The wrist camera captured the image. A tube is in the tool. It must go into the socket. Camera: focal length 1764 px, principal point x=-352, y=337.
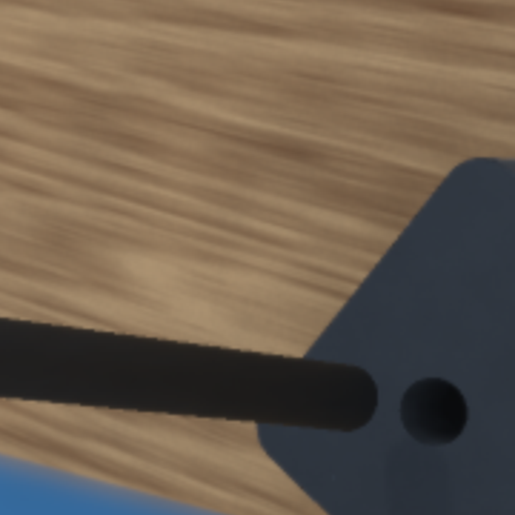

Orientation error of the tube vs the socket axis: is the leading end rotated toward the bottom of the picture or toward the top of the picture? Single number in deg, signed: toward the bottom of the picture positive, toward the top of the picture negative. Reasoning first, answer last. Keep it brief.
Leading end at x=347, y=398
50 mm back along its center line: x=77, y=366
If it were straight, that would be at x=106, y=424
The difference has a component of 62.0 px toward the top of the picture
At about 9.38 px/mm, that's 62.0 / 9.38 = 6.6 mm
Its tail end leans asin(6.6 / 50) = 8° that way, so its leading end points toward the bottom of the picture
Answer: 8

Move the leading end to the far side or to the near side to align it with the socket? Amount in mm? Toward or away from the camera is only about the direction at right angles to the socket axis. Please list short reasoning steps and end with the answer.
Leading end at x=347, y=398, socket at x=433, y=411
Gap along the axis ≈ 14.3 mm
Pushed straight in, it lands at x=403, y=391
Its miss has a component of 25.9 px to the far side
Scale that way ≈ 7.56 px/mm
Offset = 25.9 / 7.56 = 3.4 mm
Answer: Near side, 3.4 mm

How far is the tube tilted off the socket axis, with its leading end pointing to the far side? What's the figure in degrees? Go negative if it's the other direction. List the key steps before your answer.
If it were straight, the tube would be seen about 29° from end-on
It's seen about 33° from end-on
Its tail end leans 33 - 29 = 4° to the far side, so its leading end points to the near side
Answer: -4
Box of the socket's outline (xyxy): [399, 377, 467, 446]
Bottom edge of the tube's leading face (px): x=349, y=431
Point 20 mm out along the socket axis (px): x=353, y=422
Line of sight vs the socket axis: 26°
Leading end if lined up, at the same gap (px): x=377, y=419
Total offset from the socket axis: 4.5 mm
